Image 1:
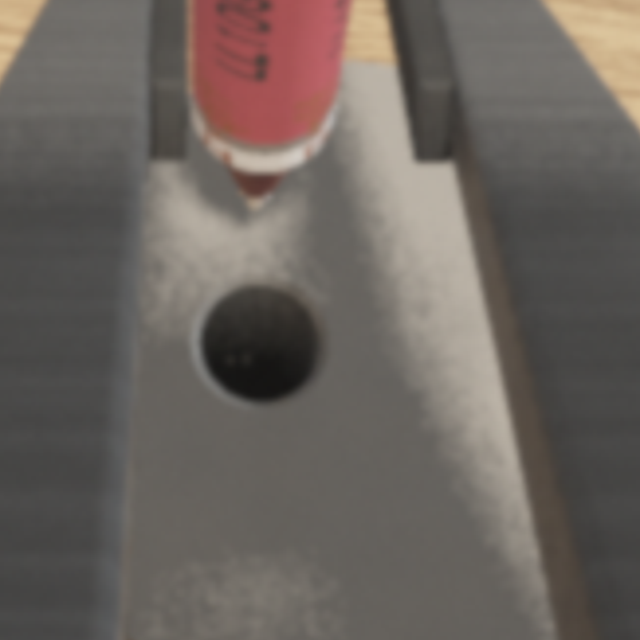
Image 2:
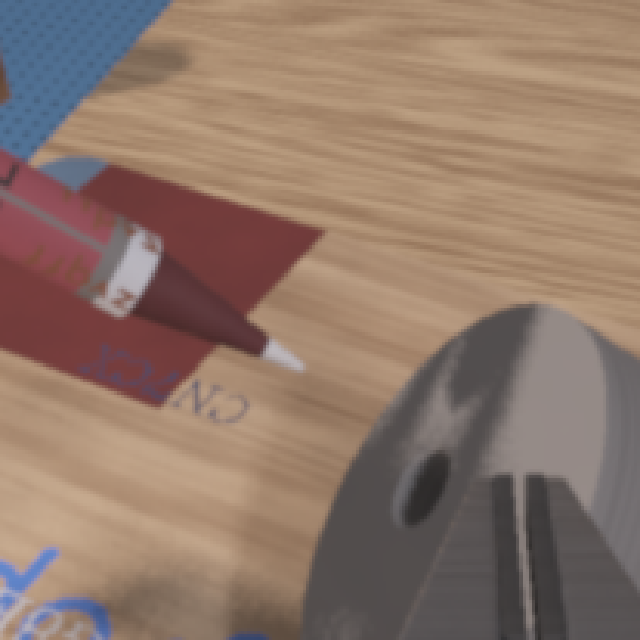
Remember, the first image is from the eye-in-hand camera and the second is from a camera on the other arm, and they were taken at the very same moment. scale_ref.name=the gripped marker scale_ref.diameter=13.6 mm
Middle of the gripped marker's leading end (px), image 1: (254, 203)
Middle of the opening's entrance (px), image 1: (259, 341)
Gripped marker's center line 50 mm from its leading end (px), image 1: (269, 25)
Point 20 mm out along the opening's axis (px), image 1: (269, 296)
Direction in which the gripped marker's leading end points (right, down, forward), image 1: [0.01, 0.44, 0.90]
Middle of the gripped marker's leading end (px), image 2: (301, 368)
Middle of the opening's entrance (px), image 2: (420, 486)
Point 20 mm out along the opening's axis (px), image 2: (327, 436)
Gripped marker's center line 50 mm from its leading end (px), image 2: (21, 212)
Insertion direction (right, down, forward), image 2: [0.77, 0.40, 0.49]
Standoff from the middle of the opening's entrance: 29 mm
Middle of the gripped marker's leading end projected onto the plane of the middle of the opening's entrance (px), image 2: (436, 443)
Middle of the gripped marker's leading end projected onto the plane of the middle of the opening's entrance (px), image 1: (242, 276)
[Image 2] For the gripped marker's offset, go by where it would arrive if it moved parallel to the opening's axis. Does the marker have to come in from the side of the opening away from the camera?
Yes
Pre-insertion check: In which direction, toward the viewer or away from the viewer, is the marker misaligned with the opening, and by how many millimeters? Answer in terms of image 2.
Away from the viewer, 2 mm
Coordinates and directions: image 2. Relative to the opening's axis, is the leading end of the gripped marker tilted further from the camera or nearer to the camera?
Nearer
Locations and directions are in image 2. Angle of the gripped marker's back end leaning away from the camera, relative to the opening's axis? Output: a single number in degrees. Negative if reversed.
1.5
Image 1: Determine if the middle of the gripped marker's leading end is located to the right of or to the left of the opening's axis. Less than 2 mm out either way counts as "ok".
Left
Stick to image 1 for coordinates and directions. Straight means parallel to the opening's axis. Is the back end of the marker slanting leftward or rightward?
It slants leftward.
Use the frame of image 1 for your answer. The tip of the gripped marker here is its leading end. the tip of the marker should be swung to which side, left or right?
left
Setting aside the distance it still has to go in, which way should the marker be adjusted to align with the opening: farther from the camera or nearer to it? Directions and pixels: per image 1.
Nearer
